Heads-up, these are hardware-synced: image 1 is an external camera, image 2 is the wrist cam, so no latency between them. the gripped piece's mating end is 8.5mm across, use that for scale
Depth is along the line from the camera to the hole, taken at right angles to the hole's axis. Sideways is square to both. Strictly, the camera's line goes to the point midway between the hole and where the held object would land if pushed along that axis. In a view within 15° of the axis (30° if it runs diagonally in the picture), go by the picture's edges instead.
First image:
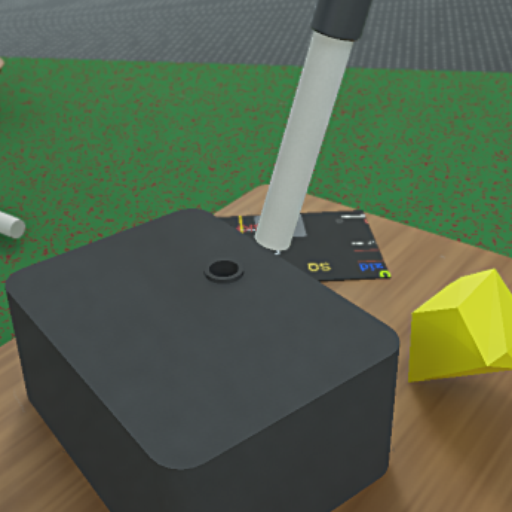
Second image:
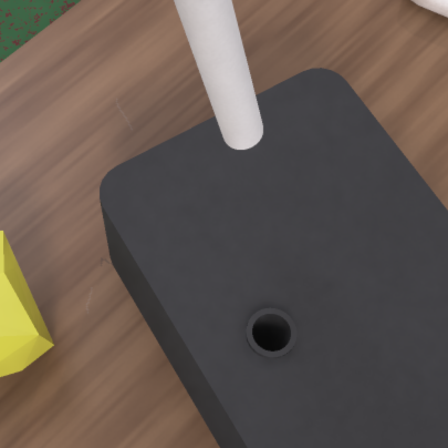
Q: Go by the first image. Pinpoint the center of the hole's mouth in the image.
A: (223,268)
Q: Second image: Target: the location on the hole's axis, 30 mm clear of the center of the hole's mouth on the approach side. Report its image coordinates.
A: (295,292)
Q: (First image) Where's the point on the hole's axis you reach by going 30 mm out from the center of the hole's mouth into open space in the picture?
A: (220,176)
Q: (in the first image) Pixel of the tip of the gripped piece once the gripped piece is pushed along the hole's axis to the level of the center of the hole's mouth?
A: (272,340)
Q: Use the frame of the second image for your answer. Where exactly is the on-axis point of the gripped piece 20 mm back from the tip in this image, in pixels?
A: (226,75)
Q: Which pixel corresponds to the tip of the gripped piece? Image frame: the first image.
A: (272,240)
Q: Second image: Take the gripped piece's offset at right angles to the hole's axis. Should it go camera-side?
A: Yes.
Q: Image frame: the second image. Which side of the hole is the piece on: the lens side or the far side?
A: the far side
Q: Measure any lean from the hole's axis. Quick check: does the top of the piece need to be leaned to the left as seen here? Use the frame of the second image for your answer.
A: No.
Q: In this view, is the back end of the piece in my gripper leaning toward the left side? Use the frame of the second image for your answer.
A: Yes
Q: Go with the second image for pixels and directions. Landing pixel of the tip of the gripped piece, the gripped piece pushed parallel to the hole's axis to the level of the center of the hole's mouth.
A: (229,193)
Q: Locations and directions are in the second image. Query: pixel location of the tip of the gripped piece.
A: (243,131)
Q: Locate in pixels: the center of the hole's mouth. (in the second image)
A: (271,332)
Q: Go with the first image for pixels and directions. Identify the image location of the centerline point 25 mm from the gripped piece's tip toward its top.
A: (301,144)
